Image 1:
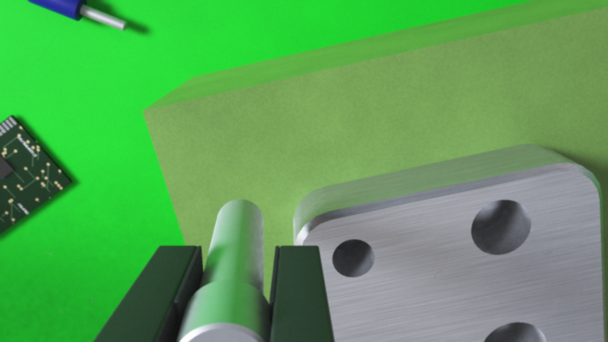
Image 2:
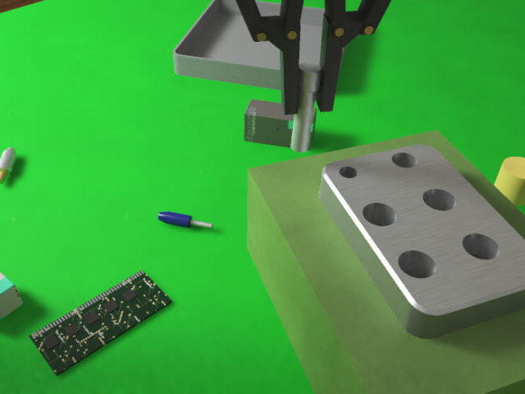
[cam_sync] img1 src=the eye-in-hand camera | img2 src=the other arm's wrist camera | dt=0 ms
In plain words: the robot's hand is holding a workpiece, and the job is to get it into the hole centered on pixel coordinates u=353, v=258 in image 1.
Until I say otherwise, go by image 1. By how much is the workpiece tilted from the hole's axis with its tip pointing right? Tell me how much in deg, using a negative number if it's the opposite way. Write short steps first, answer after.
Tip at [240, 220]
30 mm back along its center line: [232, 285]
If it were straight, that would be at [223, 292]
The difference has a component of 9.3 px right
At about 5.92 px/mm, that's 9.3 / 5.92 = 1.6 mm
Its back end leans asin(1.6 / 30) = 3° that way, so its tip points left
=> -3
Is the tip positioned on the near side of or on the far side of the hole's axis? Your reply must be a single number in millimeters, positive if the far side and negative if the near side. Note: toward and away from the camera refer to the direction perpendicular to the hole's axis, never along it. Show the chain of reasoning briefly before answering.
Image 1: tip at [240, 220], hole at [353, 258]
Image 2: tip at [299, 147], hole at [348, 172]
Let g be the gap along the axis, d the offset away from image 1's camera, and s the offset to the right in image 1
s ≈ -26.8 mm
In image 1 it looks -14.4 mm out along the axis: 0.48 g + 0.86 d + 0.19 s = -14.4
In image 2 it looks 10.2 mm out along the axis: 0.79 g - 0.57 d + 0.24 s = 10.2
Solving: g = 9.4 mm, d = -16.1 mm
=> -16.1
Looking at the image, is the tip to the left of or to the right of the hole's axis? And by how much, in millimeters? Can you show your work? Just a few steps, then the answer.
Tip at [240, 220], hole at [353, 258]
Gap along the axis ≈ 9.4 mm
Pushed straight in, it lands at [243, 205]
Its miss has a component of 106.7 px left
Scale that way ≈ 3.98 px/mm
Offset = 106.7 / 3.98 = 26.8 mm
=> 26.8 mm left
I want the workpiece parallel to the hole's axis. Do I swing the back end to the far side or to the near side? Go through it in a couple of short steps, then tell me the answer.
If it were straight, the workpiece would be seen about 24° from end-on
It's seen about 21° from end-on
Its back end leans 24 - 21 = 3° to the near side, so its tip points to the far side
=> Far side
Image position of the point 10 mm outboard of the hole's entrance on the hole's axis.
[358, 278]
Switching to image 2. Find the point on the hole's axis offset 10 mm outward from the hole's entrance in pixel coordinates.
[350, 158]
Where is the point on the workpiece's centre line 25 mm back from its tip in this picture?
[304, 110]
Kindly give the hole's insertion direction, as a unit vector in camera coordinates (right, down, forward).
[-0.03, 0.75, 0.66]
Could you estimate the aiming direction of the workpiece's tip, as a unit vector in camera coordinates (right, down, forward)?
[-0.07, 0.78, 0.62]
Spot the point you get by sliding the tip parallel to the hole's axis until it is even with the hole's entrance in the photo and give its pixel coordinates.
[298, 159]
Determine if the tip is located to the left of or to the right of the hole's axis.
Left
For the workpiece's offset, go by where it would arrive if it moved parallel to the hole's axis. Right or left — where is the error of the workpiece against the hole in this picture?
Left
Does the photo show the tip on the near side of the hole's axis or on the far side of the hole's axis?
Far side
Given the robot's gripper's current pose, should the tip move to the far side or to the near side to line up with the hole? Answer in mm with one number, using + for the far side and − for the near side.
-6.4
